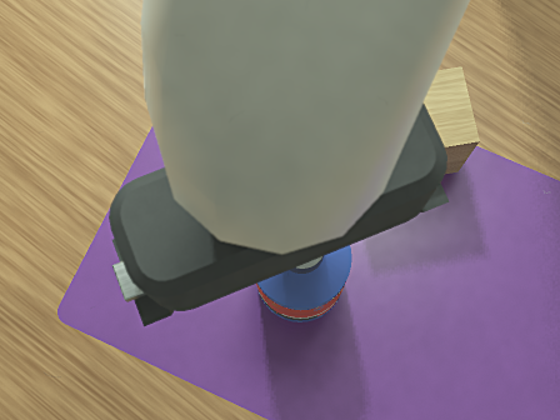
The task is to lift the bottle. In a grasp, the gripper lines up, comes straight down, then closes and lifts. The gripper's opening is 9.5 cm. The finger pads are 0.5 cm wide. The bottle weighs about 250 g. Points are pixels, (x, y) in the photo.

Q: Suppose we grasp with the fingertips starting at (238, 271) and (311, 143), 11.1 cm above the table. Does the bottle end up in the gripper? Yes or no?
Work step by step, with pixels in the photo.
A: Way in: clear.
Between the pads: nothing. They close 1.0 cm to the side of it.
Answer: No
